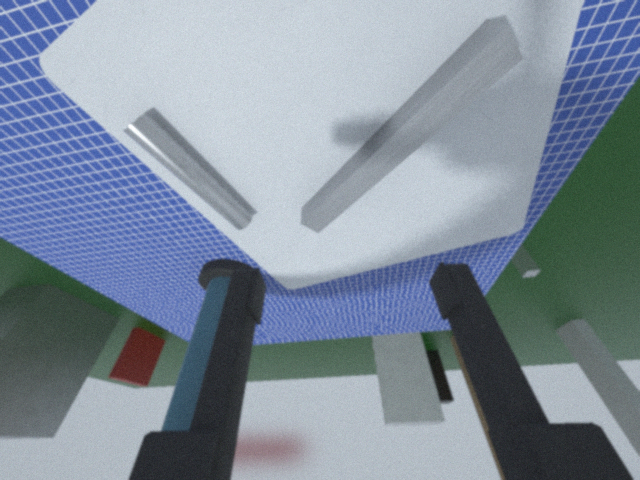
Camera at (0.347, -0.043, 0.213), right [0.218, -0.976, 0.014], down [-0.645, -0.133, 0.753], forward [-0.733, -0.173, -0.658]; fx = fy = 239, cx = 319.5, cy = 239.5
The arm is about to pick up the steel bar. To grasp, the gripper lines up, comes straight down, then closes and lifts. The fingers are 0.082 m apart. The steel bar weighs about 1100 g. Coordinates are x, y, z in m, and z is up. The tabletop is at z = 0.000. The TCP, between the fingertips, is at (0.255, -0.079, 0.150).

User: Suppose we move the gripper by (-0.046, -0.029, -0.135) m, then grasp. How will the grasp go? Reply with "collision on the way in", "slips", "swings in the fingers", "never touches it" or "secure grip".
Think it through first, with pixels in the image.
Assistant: Open fingertips: (309, 190) and (389, 187)
Their height above the table: 0.014 m
Way in: clear.
The fingers overlap it by 0.012 m from their tips.
Width at the pads: 0.045 m
Once gripped, the pads press on it about 30° from head-on.
Weight: about 1100 g
Center of mass: (379, 155), 0.047 m horizontally from the middle of where it's gripped
That's more twist than the pads can resist.
Answer: swings in the fingers

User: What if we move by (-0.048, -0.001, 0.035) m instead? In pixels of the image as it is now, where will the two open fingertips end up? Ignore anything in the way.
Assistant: (252, 379) and (405, 375)

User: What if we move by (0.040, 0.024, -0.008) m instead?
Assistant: (205, 193) and (429, 185)
